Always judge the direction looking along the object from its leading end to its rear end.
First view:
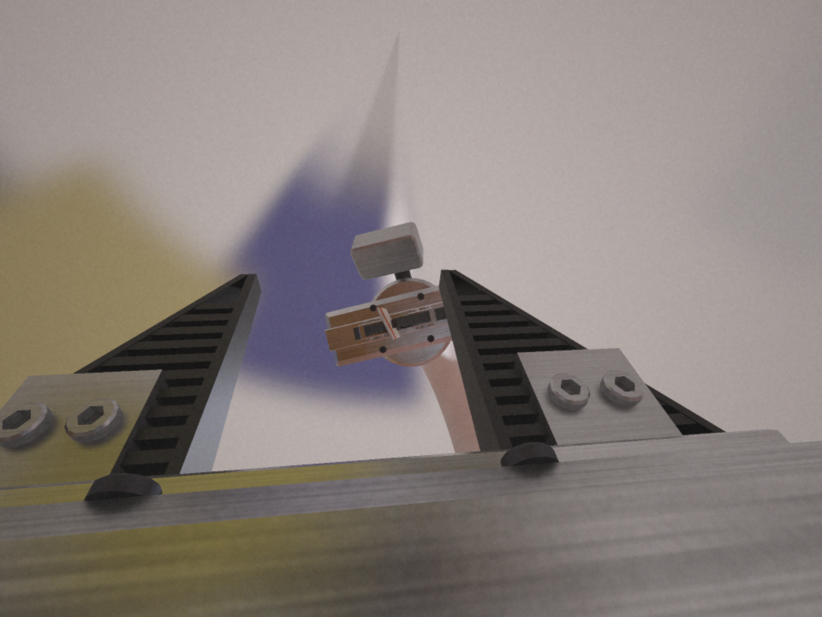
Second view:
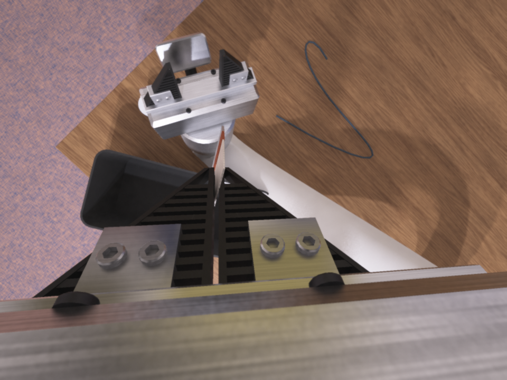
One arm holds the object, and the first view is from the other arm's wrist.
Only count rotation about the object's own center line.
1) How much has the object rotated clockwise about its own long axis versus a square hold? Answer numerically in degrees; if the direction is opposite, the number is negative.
-14
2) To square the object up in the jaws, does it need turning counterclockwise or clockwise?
Clockwise
